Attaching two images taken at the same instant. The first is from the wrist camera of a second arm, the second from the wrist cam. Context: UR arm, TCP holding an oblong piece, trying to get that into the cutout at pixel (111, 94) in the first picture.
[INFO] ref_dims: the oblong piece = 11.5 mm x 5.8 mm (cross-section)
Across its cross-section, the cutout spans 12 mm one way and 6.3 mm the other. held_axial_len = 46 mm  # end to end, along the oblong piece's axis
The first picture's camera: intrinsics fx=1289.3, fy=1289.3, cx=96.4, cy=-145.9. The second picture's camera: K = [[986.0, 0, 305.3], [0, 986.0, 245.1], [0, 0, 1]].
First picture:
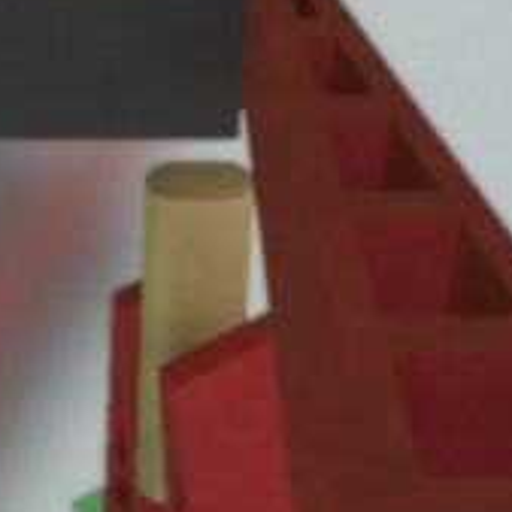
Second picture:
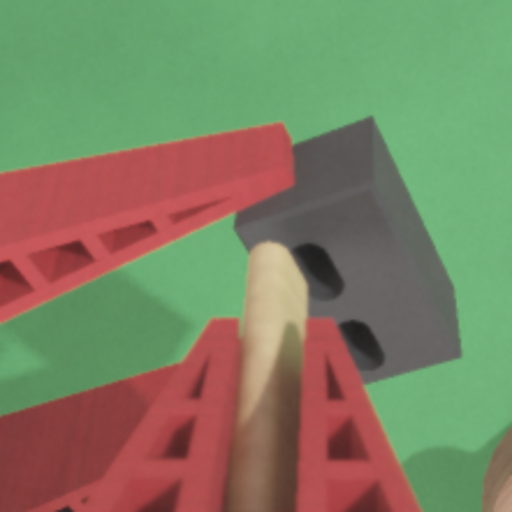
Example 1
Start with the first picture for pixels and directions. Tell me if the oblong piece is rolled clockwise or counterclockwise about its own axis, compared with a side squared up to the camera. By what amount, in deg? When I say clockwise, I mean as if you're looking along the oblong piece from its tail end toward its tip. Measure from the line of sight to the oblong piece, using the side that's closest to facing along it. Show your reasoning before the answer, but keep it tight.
Across its tip, its midline runs from [151, 175] to [249, 174]
Square to the camera, that would run from [151, 172] to [250, 178]
So it's rolled about 7° clockwise
Final answer: 7° clockwise

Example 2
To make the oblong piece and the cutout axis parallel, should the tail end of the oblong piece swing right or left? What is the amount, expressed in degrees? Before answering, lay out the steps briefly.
Tip at [200, 175]
20 mm back along its center line: [193, 320]
If it were straight, that would be at [194, 324]
The difference has a component of 0.4 px left
At about 9.2 px/mm, that's 0.4 / 9.2 = 0.0 mm
Its tail end leans asin(0.0 / 20) = 0° that way
Final answer: 0°

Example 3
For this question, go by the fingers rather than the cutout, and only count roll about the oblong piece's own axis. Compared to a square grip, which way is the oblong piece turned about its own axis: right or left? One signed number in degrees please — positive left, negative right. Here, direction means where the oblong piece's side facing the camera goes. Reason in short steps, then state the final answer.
Across its tip, its midline runs from [151, 175] to [249, 174]
Square in the fingers, that would run from [156, 189] to [243, 162]
So it's rolled about 23° left
Final answer: 23

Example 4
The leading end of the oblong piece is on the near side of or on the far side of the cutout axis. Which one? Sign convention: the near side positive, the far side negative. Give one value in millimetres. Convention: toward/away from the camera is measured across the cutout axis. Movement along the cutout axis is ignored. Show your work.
The first picture: tip at [200, 175], cutout at [111, 94]
The second picture: tip at [278, 270], cutout at [316, 272]
Let g be the gap along the axis, d the offset away from the first picture's camera, and s the offset to the right in the first picture
s ≈ 9.2 mm
In the first picture it looks 8.0 mm out along the axis: 0.82 g - 0.57 d + 0.02 s = 8.0
In the second picture it looks -5.4 mm across the axis (right is positive): 0.87 d - 0.5 s = -5.4
Solving: g = 8.9 mm, d = -0.9 mm
Final answer: 0.9
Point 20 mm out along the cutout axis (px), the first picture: [110, 250]
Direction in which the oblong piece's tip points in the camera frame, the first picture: [0.00, -0.90, -0.44]
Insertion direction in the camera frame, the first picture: [0.00, -0.91, -0.41]
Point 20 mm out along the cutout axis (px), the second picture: [311, 366]
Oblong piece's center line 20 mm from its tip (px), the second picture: [272, 371]
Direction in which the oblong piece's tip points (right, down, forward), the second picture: [0.02, -0.61, 0.79]
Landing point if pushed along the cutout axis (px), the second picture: [282, 232]
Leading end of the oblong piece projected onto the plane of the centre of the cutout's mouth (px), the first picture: [203, 103]
